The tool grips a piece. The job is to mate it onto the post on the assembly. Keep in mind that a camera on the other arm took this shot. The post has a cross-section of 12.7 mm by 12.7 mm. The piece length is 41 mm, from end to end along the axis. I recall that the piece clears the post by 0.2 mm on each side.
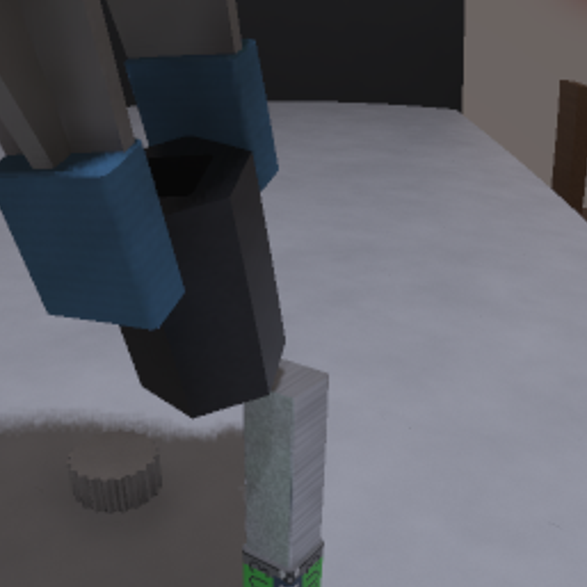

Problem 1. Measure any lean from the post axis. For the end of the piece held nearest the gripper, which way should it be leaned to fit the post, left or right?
right
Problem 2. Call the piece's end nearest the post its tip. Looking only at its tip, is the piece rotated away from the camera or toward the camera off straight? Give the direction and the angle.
Away from the camera, 17°
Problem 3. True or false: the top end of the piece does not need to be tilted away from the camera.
False
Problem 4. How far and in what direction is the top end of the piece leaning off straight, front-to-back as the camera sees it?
17° toward the camera
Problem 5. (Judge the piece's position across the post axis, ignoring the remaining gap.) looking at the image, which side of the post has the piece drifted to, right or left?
left
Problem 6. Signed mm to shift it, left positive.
-14 mm
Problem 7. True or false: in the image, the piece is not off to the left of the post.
False
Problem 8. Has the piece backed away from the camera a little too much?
No
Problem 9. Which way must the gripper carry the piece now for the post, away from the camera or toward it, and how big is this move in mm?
Away from the camera, 3 mm.
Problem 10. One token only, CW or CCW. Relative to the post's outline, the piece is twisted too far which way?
CCW
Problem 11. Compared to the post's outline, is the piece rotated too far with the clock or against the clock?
against
